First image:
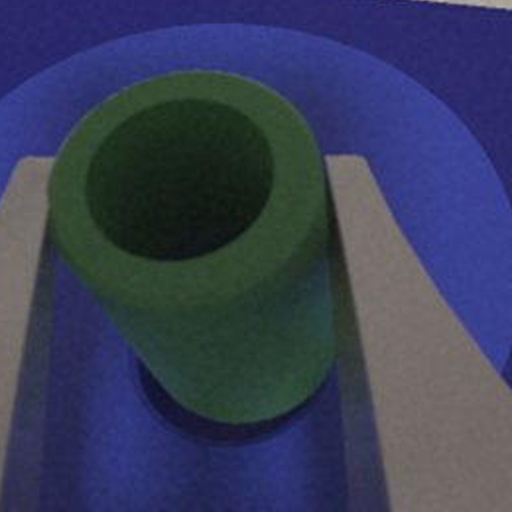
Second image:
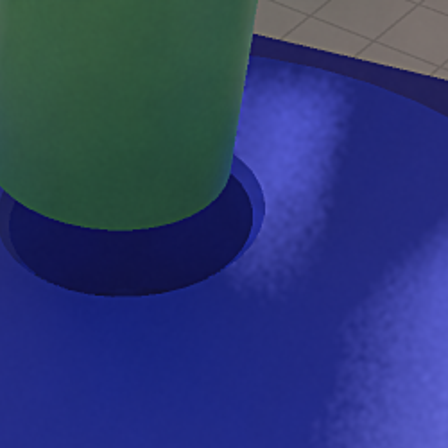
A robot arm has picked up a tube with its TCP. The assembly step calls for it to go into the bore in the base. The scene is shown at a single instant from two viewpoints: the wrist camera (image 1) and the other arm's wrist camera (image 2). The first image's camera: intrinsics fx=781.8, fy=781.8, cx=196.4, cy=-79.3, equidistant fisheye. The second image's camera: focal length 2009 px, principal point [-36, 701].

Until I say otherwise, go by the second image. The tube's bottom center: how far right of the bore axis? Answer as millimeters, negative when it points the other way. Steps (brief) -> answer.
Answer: Bottom at [108, 154], bore at [129, 209]
Gap along the axis ≈ 7.5 mm
Pushed straight in, it lands at [110, 208]
Its miss has a component of 19.6 px left
Scale that way ≈ 8.69 px/mm
Offset = 19.6 / 8.69 = 2.3 mm
Answer: -2.3
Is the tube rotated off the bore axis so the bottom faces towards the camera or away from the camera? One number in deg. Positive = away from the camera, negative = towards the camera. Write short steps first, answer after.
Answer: Bottom at [108, 154]
10 mm back along its center line: [116, 76]
If it were straight, that would be at [105, 78]
The difference has a component of 1.5 px away from the camera
At about 5.4 px/mm, that's 1.5 / 5.4 = 0.3 mm
Its back end leans asin(0.3 / 10) = 2° that way, so its bottom points towards the camera
Answer: -2
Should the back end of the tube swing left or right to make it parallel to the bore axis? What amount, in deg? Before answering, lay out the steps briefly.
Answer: Bottom at [108, 154]
10 mm back along its center line: [116, 76]
If it were straight, that would be at [105, 78]
The difference has a component of 11.4 px right
At about 9.22 px/mm, that's 11.4 / 9.22 = 1.2 mm
Its back end leans asin(1.2 / 10) = 7° that way, so its bottom points left
Answer: Left, 7 deg
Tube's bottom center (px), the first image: [242, 333]
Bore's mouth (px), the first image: [228, 353]
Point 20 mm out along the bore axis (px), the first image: [223, 299]
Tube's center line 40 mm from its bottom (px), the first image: [189, 203]
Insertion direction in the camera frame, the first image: [0.07, 0.80, 0.59]
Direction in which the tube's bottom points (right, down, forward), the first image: [0.18, 0.76, 0.63]
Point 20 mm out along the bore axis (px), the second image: [125, 57]
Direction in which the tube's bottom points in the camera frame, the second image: [-0.04, 0.64, 0.76]
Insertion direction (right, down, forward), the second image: [0.09, 0.62, 0.78]
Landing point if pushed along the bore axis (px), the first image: [243, 351]
